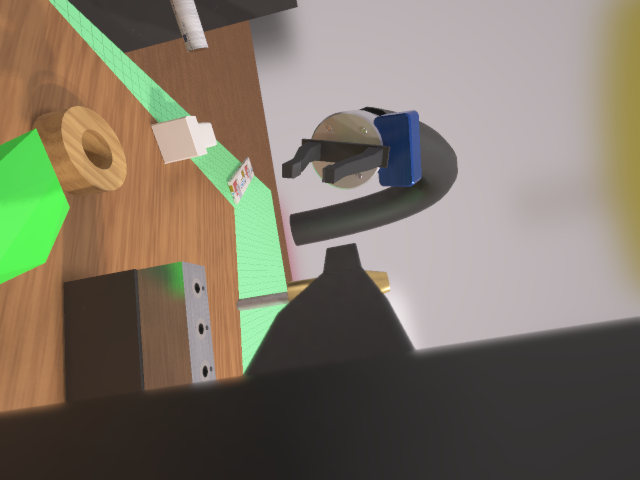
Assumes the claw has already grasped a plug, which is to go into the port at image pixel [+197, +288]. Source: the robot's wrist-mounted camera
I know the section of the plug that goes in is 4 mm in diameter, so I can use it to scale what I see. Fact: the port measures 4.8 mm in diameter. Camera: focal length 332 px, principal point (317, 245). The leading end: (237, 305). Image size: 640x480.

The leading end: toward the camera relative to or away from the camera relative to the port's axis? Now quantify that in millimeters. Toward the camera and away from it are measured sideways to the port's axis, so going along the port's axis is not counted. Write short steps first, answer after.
Leading end at (237, 305), port at (197, 288)
Gap along the axis ≈ 29.4 mm
Pushed straight in, it lands at (155, 319)
Its miss has a component of 44.7 px toward the camera
Scale that way ≈ 1.38 px/mm
Offset = 44.7 / 1.38 = 32.4 mm
=> Toward, 32.4 mm

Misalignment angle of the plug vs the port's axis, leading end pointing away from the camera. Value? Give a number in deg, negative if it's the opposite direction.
-3
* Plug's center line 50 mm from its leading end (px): (387, 281)
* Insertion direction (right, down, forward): [-0.98, 0.18, 0.10]
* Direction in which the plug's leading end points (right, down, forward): [-0.99, 0.16, 0.05]
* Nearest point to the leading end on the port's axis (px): (261, 276)
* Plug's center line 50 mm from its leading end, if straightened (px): (387, 279)
